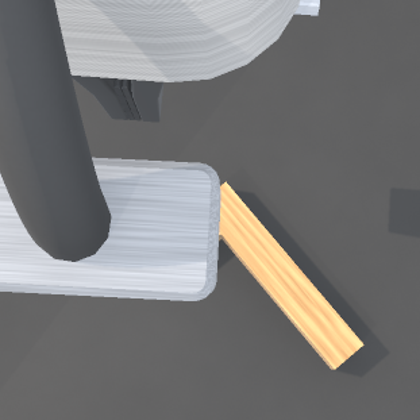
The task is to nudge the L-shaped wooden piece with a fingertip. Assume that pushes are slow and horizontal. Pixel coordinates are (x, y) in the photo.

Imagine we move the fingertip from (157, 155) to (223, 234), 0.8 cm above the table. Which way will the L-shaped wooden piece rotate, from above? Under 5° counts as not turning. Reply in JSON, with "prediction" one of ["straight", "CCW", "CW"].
{"prediction": "straight"}
